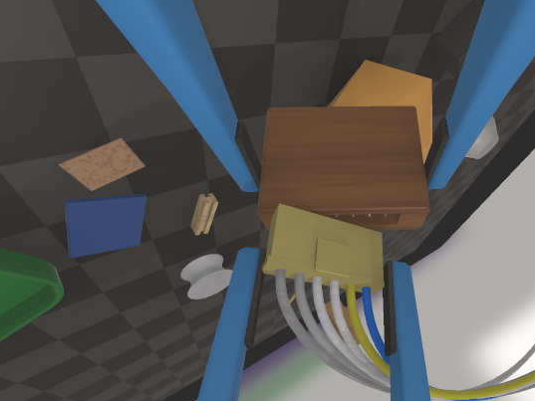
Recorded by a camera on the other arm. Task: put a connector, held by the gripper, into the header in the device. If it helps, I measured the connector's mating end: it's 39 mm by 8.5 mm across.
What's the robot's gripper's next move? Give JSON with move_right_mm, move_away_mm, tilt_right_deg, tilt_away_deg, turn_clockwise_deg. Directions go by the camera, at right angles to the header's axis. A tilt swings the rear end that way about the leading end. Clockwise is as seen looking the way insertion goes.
{"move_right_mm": 5.8, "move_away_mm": 1.6, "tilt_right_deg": 3, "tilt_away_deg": 7, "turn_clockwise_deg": -26}
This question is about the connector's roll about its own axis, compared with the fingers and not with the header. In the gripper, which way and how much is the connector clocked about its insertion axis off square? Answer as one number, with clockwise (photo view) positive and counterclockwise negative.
16°
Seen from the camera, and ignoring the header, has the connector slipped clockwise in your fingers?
Yes
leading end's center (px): (329, 224)
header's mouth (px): (345, 220)
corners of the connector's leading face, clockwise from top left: (279, 202), (381, 232), (370, 241), (272, 215)
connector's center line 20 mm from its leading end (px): (326, 275)
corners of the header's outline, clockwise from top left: (289, 215), (400, 213), (397, 224), (293, 226)
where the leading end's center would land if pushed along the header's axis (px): (329, 218)
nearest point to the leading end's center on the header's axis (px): (345, 225)
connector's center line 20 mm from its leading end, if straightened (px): (329, 278)
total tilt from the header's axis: 8°
